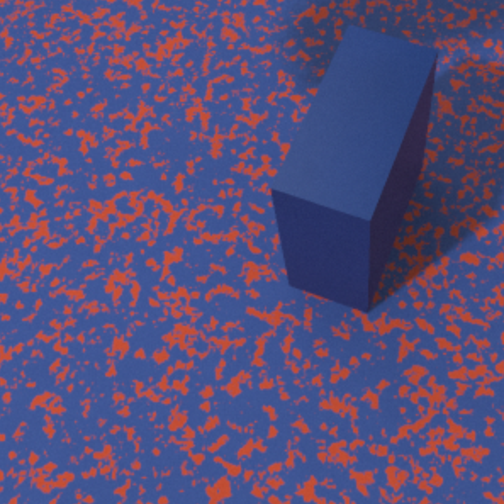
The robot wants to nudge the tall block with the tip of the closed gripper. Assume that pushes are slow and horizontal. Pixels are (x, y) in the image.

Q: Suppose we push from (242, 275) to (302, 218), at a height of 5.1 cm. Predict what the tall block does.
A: It slides along with almost no turn.
